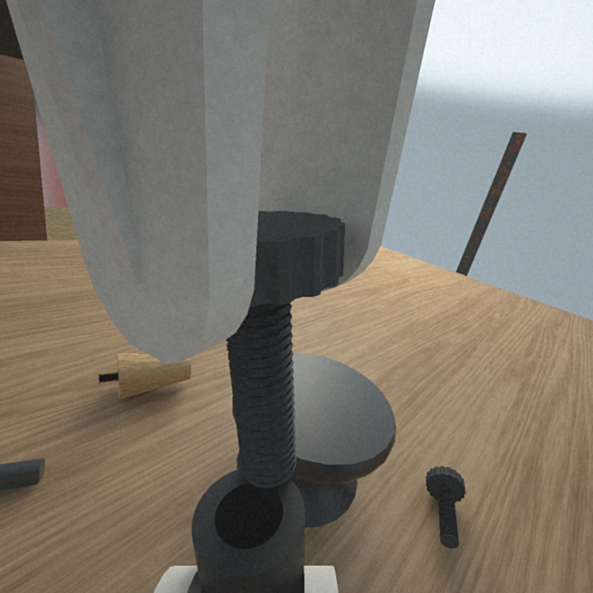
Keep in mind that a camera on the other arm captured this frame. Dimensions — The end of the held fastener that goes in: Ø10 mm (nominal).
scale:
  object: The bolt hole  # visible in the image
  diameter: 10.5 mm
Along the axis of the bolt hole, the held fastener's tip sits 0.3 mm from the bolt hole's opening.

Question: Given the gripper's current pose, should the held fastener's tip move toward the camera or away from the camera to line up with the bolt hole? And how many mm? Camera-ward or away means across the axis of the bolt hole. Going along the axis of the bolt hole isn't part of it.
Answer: toward, 8.2 mm
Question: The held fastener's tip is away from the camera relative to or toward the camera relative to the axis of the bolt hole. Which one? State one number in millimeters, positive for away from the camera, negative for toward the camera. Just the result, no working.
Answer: +8.2
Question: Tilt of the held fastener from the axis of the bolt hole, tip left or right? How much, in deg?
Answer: right, 1 degree
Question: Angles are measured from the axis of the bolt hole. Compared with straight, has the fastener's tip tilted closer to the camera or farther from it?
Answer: Farther from the camera.
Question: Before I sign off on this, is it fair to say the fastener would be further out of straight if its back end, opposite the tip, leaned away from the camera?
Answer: No
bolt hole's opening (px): (249, 512)
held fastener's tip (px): (269, 464)
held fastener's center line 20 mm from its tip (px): (262, 371)
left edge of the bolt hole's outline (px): (214, 518)
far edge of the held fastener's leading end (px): (267, 443)
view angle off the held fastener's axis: 41 degrees
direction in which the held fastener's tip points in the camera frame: [0.02, 0.92, 0.39]
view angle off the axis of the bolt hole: 37 degrees
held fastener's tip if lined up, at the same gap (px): (249, 511)
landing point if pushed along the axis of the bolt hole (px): (269, 466)
